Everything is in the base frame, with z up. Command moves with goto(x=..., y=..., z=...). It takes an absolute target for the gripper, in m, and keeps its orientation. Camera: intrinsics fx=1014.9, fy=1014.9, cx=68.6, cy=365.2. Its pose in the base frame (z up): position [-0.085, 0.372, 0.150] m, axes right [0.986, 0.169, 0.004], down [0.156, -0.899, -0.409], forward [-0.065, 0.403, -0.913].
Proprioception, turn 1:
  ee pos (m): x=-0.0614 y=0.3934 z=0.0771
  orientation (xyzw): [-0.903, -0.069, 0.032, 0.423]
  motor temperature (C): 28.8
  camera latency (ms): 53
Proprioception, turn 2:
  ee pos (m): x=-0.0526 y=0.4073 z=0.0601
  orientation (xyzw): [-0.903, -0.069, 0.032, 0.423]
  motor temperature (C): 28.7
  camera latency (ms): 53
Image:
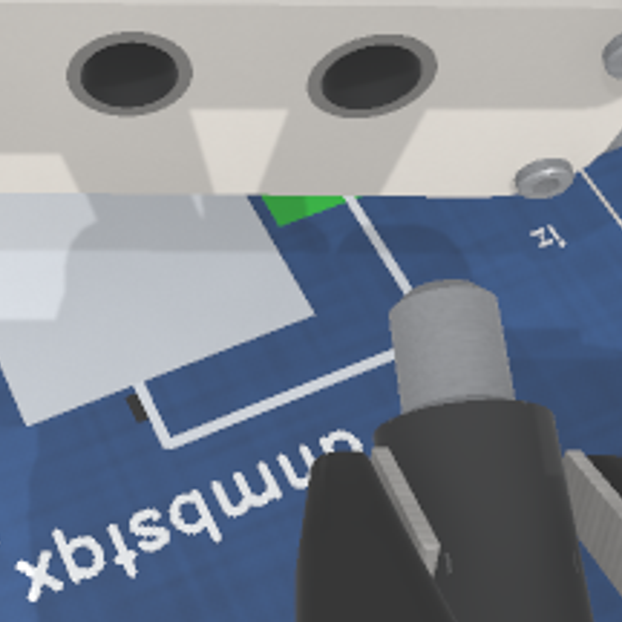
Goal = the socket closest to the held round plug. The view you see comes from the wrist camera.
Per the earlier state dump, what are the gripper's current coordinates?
x=-0.0526 y=0.4073 z=0.0601
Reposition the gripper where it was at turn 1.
goto(x=-0.0614, y=0.3934, z=0.0771)
